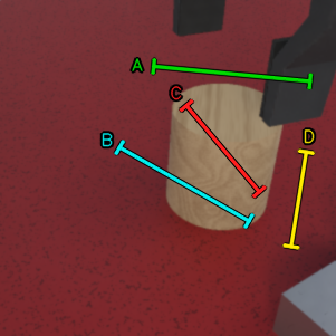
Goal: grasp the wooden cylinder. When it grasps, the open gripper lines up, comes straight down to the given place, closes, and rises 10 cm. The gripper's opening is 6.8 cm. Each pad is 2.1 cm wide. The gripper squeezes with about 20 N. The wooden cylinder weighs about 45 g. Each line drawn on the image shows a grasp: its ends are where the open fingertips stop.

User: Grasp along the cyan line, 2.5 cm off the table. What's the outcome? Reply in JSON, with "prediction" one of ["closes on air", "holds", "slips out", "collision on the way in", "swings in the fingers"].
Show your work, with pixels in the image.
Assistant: Open fingertips: (119, 147) and (248, 220)
Way in: clear.
The fingers overlap it by 2.1 cm from their tips.
They meet a corner or a slope.
That's too steep for friction to hold.
Answer: {"prediction": "slips out"}
